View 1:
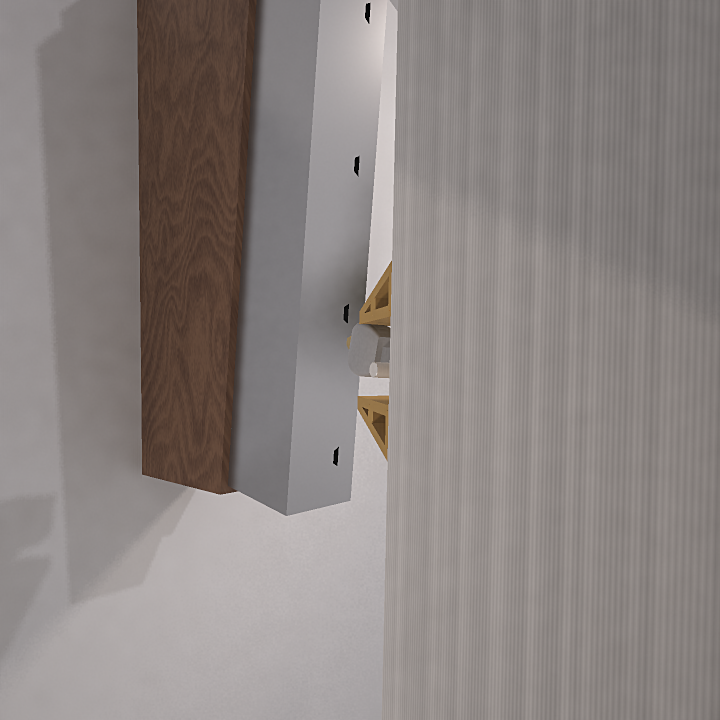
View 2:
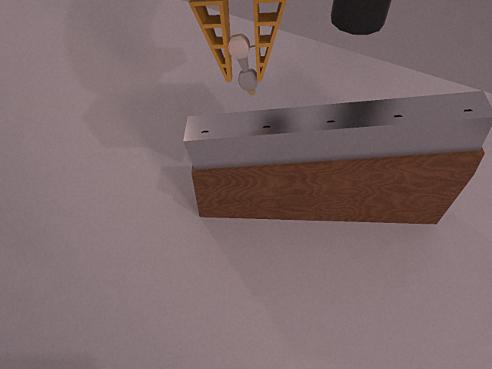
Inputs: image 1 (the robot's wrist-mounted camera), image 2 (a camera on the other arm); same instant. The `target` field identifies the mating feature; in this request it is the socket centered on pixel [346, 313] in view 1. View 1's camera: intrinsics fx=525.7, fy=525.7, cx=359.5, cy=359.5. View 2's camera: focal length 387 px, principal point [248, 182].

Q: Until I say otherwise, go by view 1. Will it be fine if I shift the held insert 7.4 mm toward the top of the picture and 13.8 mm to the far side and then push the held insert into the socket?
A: No. Tilt the held insert's back end 7° toward the top of the picture and 13° to the far side, pivoting on its tip. Then make that move, and push it straight in.
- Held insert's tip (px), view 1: [347, 341]
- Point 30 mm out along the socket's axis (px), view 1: [426, 317]
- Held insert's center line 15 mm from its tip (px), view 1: [379, 353]
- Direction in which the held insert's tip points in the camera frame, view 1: [-0.50, -0.21, 0.84]
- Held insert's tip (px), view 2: [252, 94]
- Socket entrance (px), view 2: [266, 126]
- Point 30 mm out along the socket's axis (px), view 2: [261, 91]
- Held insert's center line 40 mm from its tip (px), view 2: [236, 35]
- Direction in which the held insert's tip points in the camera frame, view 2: [0.26, 0.75, 0.61]
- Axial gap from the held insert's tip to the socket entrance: 16.6 mm
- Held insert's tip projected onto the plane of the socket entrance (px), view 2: [256, 113]
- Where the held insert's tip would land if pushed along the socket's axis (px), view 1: [307, 337]
